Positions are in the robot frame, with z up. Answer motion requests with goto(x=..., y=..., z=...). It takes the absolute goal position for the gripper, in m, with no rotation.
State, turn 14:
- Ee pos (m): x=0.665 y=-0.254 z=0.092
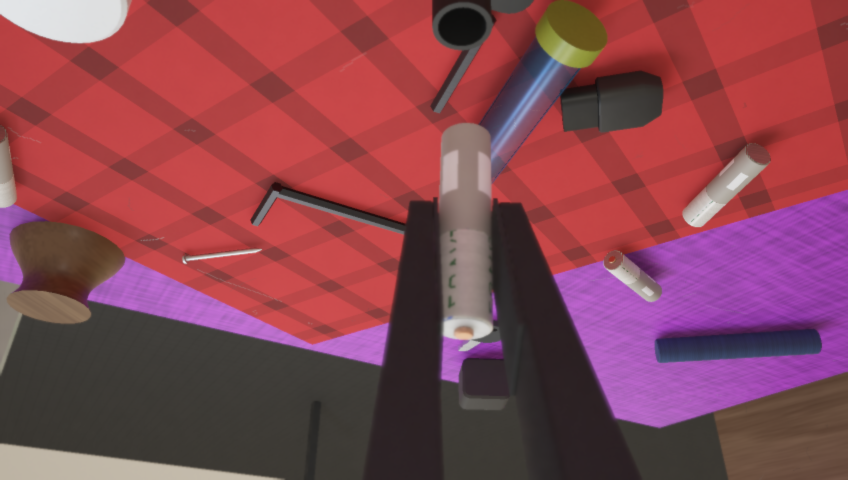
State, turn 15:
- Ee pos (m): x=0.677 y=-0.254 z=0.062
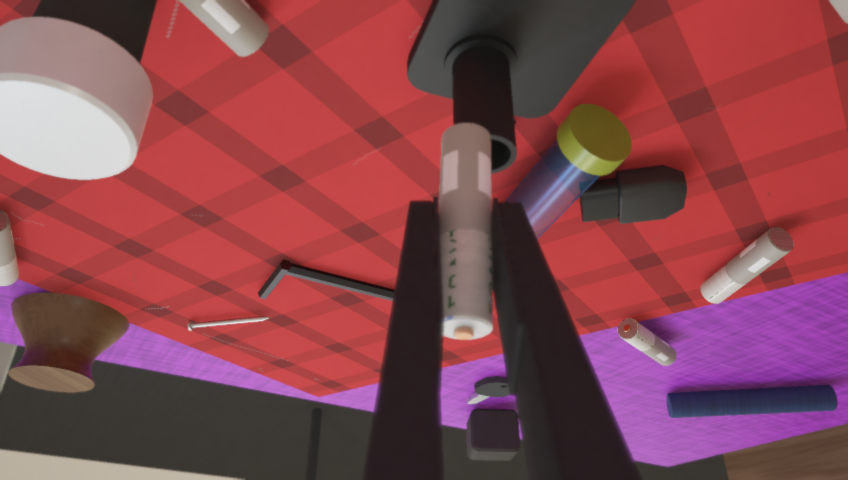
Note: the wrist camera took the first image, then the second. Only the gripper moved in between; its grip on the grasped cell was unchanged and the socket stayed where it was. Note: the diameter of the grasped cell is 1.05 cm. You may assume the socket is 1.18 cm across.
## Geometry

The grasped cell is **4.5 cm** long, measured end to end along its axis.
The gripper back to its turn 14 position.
goto(x=0.665, y=-0.254, z=0.092)
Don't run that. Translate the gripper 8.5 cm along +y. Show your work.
Now at x=0.677 y=-0.254 z=0.062
Move by x=0.000 y=0.085 z=0.000
x: 0.677 + 0.000 = 0.677
y: -0.254 + 0.085 = -0.169
z: 0.062 + 0.000 = 0.062
Answer: goto(x=0.677, y=-0.169, z=0.062)
